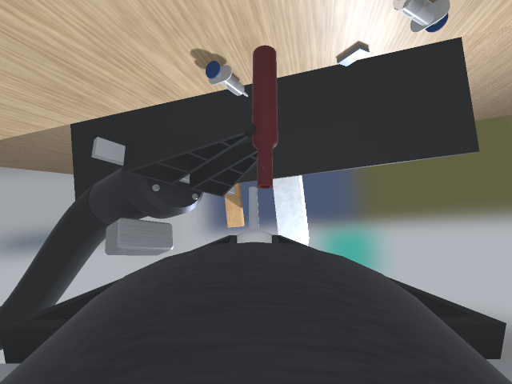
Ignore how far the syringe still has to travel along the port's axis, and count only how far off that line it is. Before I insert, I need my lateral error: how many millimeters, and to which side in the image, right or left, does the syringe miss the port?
6.4 mm, left
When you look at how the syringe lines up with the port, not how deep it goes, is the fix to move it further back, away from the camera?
Yes
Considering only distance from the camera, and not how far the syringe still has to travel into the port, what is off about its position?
It is too close to the camera
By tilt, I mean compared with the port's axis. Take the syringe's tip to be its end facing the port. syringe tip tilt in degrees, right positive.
-2
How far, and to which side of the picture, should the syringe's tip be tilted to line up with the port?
2° to the right
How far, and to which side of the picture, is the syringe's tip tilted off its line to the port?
2° to the left
